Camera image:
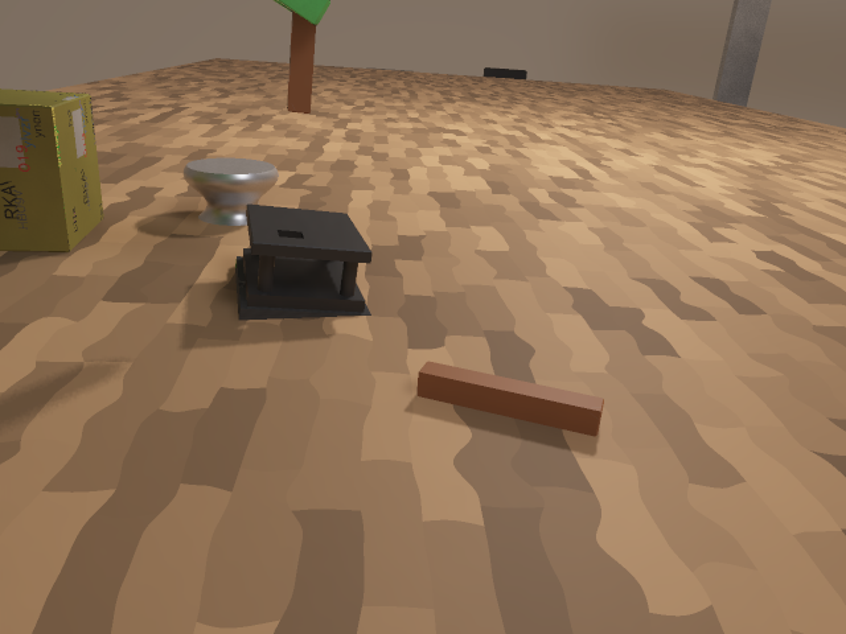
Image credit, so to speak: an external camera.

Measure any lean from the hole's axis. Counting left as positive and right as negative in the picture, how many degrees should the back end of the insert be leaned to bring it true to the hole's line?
-2°
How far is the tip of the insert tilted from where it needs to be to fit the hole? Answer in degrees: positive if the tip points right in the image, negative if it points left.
+2°
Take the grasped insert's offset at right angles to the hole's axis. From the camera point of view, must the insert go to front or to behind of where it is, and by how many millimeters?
To front, 13.2 mm
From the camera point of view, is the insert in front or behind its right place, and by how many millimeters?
Behind, 13.2 mm
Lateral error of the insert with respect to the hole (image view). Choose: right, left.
Left
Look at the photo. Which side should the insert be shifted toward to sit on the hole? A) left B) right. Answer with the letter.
B
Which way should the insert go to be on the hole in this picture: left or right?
right
